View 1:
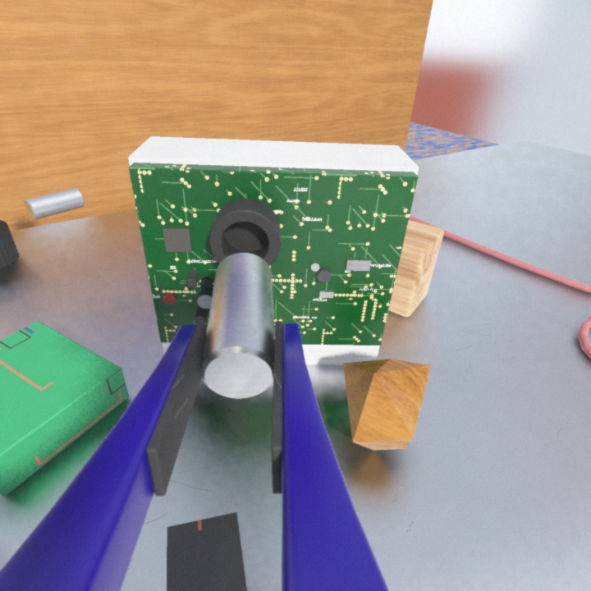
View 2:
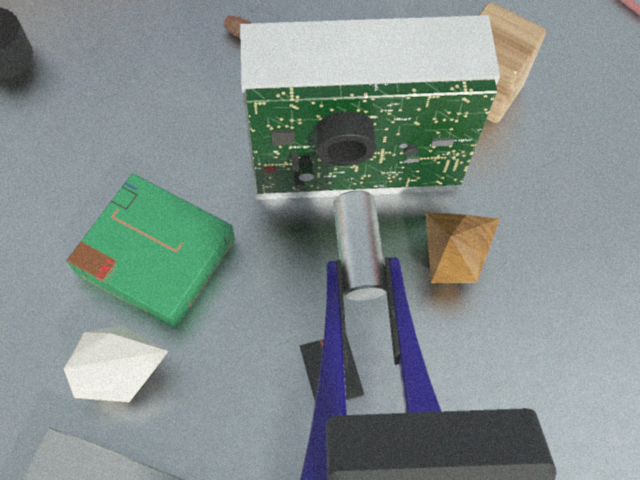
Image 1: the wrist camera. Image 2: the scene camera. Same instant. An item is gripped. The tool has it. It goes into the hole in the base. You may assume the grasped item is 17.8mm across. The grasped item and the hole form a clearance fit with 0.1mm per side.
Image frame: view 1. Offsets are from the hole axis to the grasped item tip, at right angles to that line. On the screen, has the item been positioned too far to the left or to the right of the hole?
It has been positioned too far to the right.

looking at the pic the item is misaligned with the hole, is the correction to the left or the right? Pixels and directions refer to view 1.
to the left

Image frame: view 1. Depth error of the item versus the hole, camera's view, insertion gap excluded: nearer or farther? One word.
nearer

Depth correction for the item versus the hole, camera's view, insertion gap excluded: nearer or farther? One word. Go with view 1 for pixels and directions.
farther

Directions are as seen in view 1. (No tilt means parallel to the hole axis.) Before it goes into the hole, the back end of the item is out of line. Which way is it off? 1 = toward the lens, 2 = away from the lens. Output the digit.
2

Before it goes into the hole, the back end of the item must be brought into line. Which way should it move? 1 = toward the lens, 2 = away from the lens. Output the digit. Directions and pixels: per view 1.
1

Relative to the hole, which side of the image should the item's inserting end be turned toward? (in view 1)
Right
